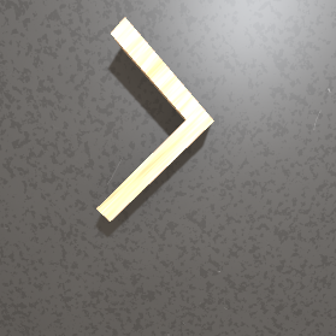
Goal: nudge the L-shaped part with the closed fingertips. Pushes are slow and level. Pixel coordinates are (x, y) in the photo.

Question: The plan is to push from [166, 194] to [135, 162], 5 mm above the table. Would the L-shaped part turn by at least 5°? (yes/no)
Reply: yes
